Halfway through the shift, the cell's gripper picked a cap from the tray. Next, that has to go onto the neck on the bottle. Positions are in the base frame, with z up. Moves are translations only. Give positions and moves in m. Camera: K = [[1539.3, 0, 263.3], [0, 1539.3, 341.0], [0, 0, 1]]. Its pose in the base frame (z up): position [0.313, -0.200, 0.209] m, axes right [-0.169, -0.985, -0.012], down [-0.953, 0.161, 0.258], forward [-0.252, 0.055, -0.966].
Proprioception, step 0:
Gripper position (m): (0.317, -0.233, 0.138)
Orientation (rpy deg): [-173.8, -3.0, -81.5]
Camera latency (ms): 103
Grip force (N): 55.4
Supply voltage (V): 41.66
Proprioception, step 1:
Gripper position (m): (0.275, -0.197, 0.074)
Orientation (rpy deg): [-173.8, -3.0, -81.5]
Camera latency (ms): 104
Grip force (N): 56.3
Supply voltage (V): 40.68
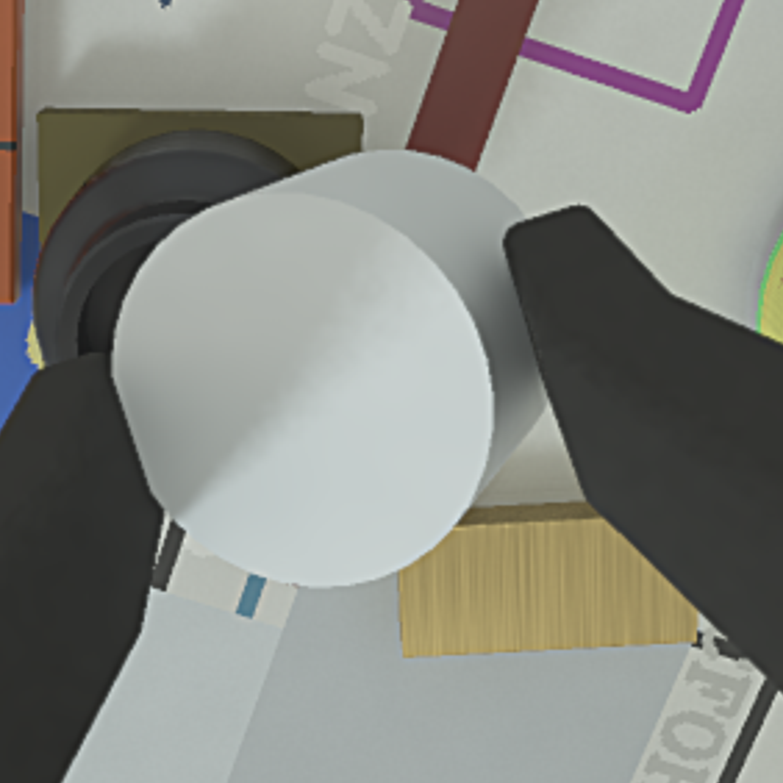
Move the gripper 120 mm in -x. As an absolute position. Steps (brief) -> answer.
Now at (0.275, -0.197, 0.074)
Move by (-0.120, 0.000, 0.000)
x: 0.275 - 0.120 = 0.155
y: -0.197 + 0.000 = -0.197
z: 0.074 + 0.000 = 0.074
Answer: (0.155, -0.197, 0.074)

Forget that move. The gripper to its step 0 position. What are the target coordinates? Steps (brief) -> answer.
Now at (0.275, -0.197, 0.074)
Move by (0.042, -0.036, 0.064)
x: 0.275 + 0.042 = 0.317
y: -0.197 - 0.036 = -0.233
z: 0.074 + 0.064 = 0.138
Answer: (0.317, -0.233, 0.138)

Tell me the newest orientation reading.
[-173.8, -3.0, -81.5]

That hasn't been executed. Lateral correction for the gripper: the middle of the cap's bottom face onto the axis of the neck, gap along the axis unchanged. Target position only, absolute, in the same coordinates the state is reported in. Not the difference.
(0.272, -0.174, 0.074)
